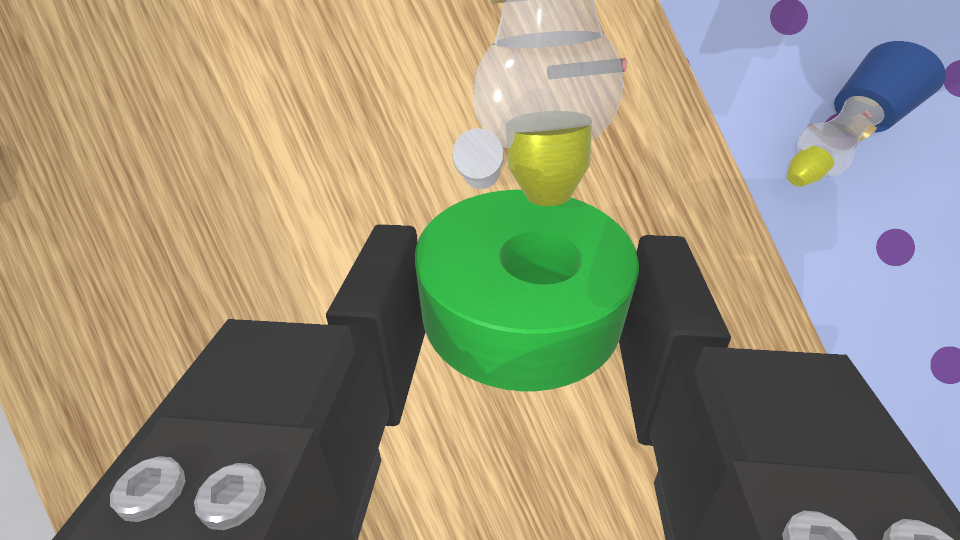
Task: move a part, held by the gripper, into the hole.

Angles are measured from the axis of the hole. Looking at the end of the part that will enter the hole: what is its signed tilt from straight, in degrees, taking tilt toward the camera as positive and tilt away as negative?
8°
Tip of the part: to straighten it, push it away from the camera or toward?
Away
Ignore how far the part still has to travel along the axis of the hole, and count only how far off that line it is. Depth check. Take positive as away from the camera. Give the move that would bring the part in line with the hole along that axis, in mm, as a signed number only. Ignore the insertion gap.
-9
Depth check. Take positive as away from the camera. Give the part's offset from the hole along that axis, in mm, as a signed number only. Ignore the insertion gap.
+9
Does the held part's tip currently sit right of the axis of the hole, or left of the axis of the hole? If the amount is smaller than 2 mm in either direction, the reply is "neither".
neither
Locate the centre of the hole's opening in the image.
[540, 256]
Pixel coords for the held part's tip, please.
[549, 196]
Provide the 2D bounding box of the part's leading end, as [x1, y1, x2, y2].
[527, 188, 570, 205]
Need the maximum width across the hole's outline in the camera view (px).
83
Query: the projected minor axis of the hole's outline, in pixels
52
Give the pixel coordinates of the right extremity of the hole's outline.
[582, 260]
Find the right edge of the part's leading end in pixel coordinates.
[570, 196]
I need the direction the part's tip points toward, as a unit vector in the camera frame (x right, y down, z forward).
[0.08, 0.83, 0.55]
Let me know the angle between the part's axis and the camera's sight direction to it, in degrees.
66
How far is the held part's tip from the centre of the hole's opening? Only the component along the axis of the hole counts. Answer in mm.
7 mm
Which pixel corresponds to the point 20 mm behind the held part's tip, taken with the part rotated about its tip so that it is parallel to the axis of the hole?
[560, 89]
